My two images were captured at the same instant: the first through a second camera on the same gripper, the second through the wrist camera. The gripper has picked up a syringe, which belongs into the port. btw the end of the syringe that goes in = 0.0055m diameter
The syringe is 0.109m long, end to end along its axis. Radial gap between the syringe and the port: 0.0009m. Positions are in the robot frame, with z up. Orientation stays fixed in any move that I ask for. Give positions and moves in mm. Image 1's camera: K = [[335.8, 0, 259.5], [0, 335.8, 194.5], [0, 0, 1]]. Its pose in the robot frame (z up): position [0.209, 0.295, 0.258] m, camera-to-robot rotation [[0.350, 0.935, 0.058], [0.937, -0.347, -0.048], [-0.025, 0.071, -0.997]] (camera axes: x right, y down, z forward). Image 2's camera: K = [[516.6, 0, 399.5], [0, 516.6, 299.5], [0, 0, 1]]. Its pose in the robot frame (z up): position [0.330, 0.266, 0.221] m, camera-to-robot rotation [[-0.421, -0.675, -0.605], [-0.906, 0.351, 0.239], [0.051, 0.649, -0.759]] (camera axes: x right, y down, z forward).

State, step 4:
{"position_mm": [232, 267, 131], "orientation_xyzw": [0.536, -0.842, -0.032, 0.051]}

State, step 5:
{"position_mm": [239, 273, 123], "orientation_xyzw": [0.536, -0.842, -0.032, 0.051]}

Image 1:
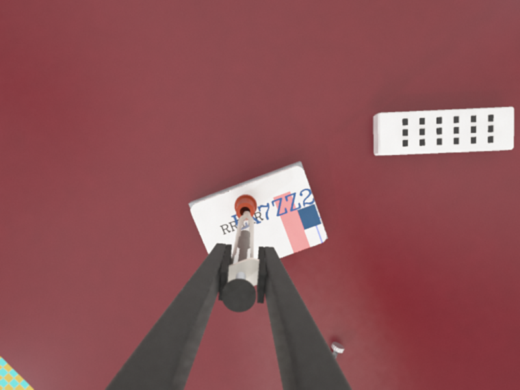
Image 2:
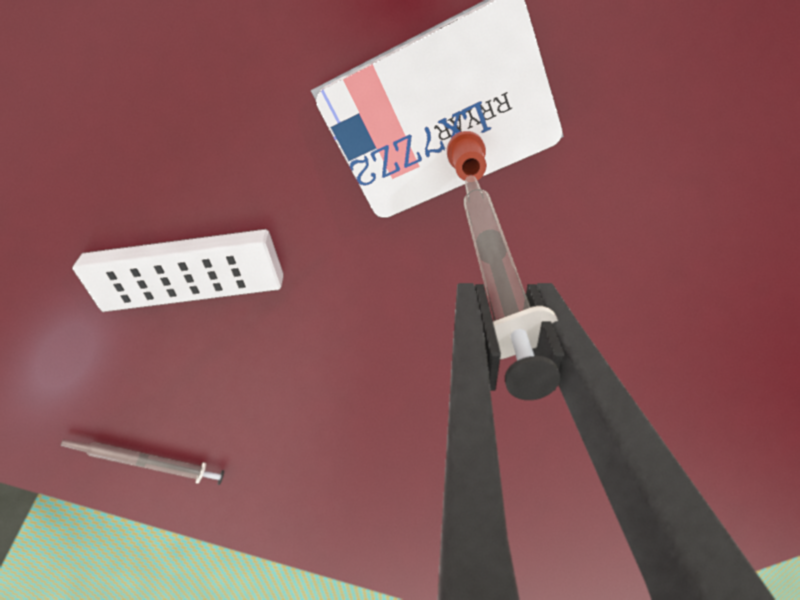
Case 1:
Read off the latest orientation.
[0.536, -0.842, -0.032, 0.051]
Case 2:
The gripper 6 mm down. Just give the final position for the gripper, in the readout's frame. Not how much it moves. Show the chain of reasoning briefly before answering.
Now at [239, 273, 123]
Move by [0, 0, -6]
x: 239 + 0 = 239
y: 273 + 0 = 273
z: 123 - 6 = 117
=> [239, 273, 117]
